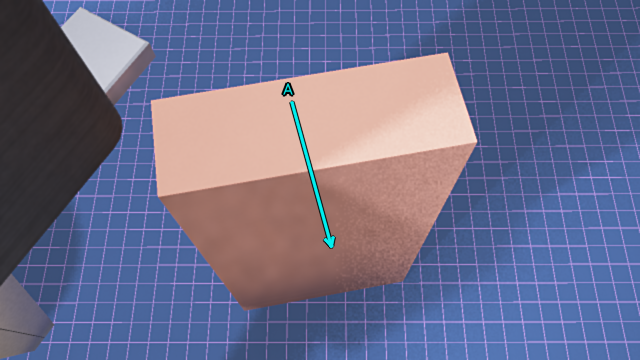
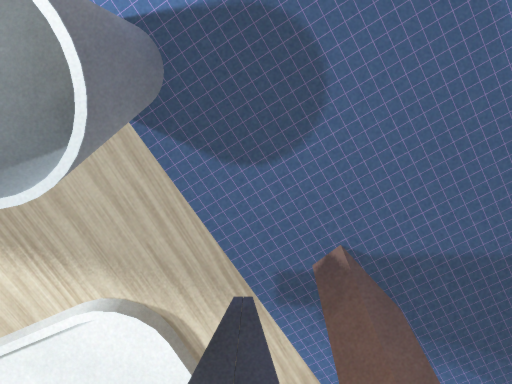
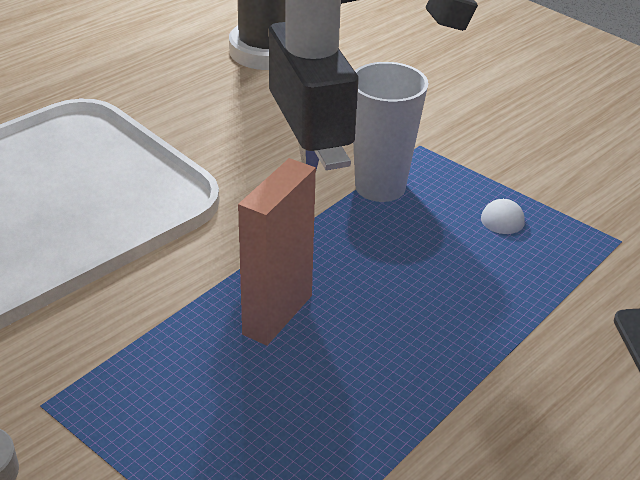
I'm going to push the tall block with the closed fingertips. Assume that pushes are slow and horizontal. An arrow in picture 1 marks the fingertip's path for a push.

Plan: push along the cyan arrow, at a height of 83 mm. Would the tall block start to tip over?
Yes

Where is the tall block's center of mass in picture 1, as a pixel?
(316, 219)
